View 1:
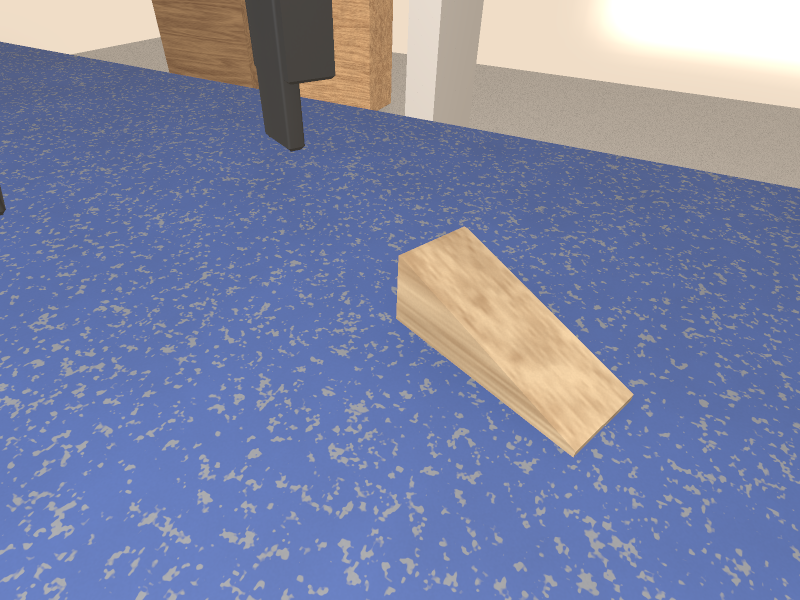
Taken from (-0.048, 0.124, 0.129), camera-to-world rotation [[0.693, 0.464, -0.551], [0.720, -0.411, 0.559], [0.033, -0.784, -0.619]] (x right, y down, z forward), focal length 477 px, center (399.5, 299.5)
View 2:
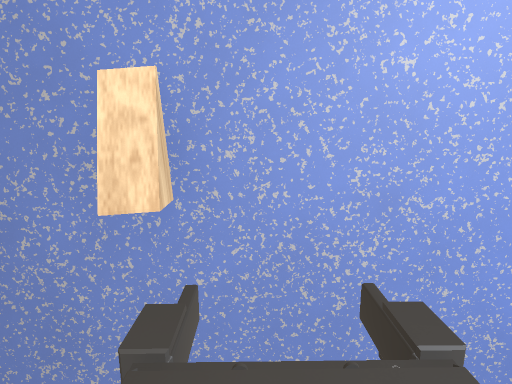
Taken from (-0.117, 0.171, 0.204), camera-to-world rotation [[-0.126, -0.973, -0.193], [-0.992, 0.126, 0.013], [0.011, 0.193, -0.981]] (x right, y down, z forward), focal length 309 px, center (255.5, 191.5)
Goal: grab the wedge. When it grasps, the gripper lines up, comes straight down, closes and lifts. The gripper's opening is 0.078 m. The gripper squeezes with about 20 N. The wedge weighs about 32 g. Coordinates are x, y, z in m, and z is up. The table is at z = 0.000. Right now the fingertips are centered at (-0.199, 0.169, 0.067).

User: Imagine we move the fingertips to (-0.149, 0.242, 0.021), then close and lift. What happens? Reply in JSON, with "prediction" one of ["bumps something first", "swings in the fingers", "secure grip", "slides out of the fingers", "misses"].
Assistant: {"prediction": "secure grip"}
